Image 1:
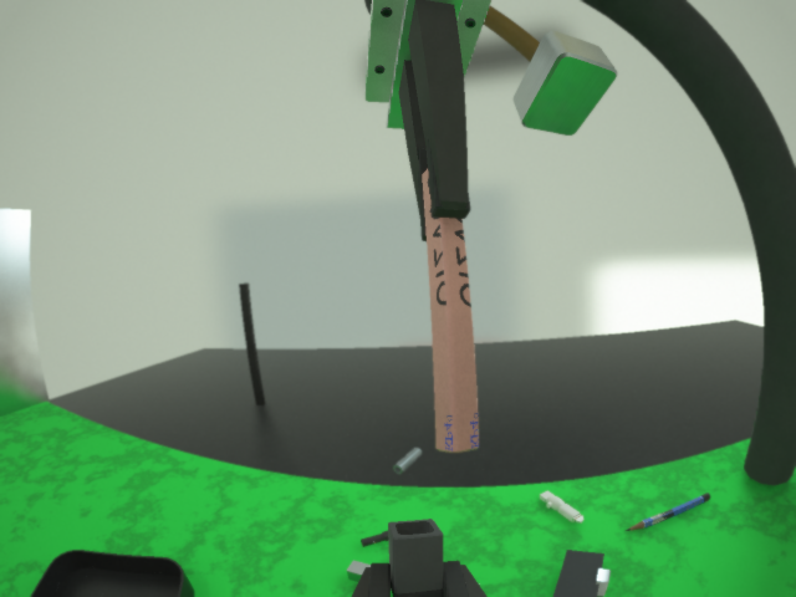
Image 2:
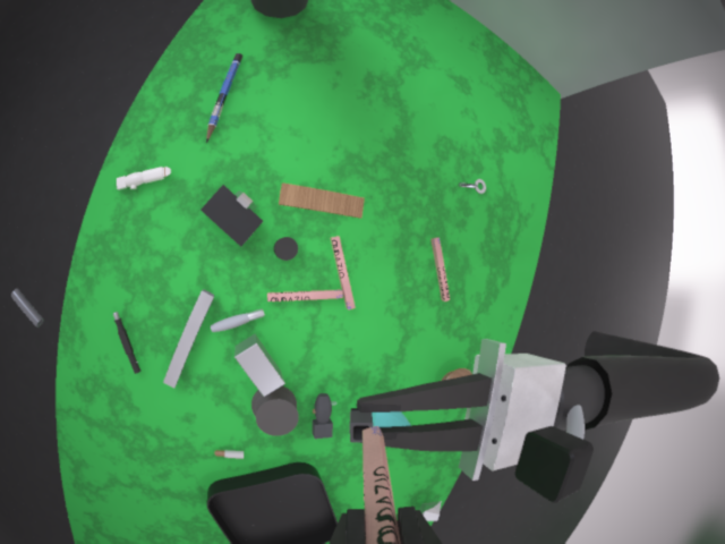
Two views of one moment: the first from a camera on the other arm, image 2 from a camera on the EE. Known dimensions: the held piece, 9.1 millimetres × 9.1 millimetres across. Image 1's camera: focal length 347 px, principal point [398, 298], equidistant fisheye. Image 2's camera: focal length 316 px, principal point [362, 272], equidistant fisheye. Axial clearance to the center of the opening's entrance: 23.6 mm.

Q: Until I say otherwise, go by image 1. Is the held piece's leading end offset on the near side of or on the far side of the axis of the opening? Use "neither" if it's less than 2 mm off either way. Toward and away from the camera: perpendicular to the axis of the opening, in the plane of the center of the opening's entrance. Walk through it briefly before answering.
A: Image 1: leading end at [457, 449], opening at [414, 527]
Image 2: leading end at [372, 434], opening at [361, 433]
Let g be the gap along the axis, d the offset away from image 1's camera, and s the offset to the right in image 1
s ≈ 12.2 mm
In image 1 it looks 20.5 mm out along the axis: 0.93 g + 0.37 d - 0.02 s = 20.5
In image 2 it looks 5.8 mm across the axis (right is positive): -0.97 d + 0.23 s = 5.8
Solving: g = 23.5 mm, d = -3.1 mm
Answer: near side

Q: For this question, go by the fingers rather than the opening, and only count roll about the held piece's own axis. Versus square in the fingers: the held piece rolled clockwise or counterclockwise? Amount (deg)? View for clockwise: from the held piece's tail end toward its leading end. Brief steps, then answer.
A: Across its leading end, its midline runs from [445, 451] to [469, 447]
Square in the fingers, that would run from [442, 451] to [471, 448]
So it's rolled about 20° counterclockwise
Answer: counterclockwise, 20°

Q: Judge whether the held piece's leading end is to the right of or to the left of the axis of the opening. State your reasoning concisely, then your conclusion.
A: Leading end at [457, 449], opening at [414, 527]
Gap along the axis ≈ 23.6 mm
Pushed straight in, it lands at [458, 530]
Its miss has a component of 44.3 px right
Scale that way ≈ 3.63 px/mm
Offset = 44.3 / 3.63 = 12.2 mm
Answer: right

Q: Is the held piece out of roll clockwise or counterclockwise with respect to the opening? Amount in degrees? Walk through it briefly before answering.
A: Across its leading end, its midline runs from [445, 451] to [469, 447]
Matched to the opening, that would run from [442, 451] to [471, 448]
So it's rolled about 20° counterclockwise
Answer: counterclockwise, 20°
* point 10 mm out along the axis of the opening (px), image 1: [413, 496]
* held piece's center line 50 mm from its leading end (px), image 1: [448, 271]
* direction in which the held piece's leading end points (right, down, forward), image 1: [0.03, 0.96, -0.28]
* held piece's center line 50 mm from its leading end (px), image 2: [378, 493]
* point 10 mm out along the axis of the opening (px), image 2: [361, 440]
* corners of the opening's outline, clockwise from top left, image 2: [352, 425], [370, 425], [370, 440], [352, 440]
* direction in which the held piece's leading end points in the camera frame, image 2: [-0.01, 0.03, 1.00]
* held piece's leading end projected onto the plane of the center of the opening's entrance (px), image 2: [371, 416]

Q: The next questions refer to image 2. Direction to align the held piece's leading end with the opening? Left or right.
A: left

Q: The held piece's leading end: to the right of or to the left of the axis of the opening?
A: right
